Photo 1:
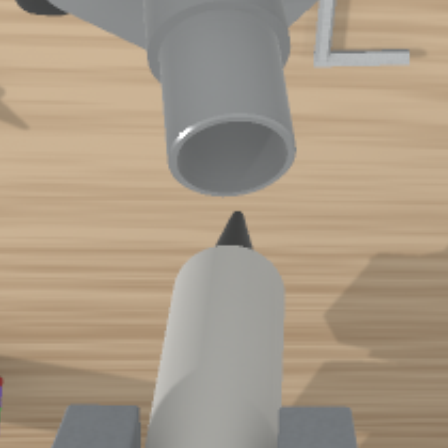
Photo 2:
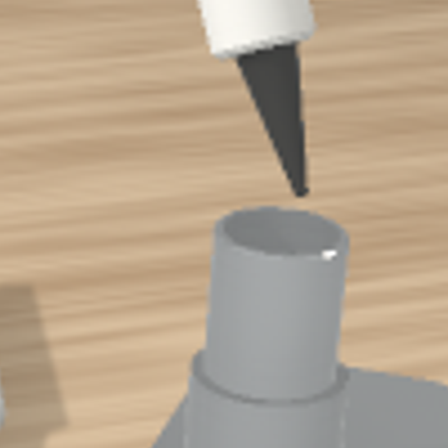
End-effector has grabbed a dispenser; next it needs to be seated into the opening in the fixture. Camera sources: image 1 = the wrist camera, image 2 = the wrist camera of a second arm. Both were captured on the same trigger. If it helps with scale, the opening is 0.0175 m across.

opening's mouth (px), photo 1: [232, 158]
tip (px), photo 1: [237, 216]
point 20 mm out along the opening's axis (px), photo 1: [245, 263]
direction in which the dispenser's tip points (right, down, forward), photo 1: [0.00, -0.32, 0.95]
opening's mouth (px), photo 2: [282, 231]
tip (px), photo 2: [302, 196]
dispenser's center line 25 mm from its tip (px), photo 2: [260, 29]
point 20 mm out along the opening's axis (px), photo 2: [293, 104]
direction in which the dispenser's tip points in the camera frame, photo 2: [0.23, 0.97, 0.07]
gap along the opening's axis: 7.5 mm
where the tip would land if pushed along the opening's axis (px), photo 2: [297, 244]
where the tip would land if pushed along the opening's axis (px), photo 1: [232, 178]
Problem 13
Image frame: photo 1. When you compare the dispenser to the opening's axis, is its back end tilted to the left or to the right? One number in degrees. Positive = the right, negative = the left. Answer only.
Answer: -6.2
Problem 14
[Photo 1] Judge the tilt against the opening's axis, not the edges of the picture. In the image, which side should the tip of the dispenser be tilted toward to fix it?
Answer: Left
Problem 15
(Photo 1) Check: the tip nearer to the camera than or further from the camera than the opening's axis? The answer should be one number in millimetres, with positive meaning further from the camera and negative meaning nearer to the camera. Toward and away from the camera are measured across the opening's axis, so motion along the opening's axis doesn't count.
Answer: 5.1
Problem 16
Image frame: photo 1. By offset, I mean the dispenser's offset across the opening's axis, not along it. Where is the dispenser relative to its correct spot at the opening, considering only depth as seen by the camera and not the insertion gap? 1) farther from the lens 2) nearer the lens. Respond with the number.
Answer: 1
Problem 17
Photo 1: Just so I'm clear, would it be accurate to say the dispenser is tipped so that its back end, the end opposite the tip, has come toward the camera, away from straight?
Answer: Yes
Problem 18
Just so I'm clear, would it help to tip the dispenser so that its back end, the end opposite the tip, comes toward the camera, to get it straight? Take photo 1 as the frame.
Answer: No
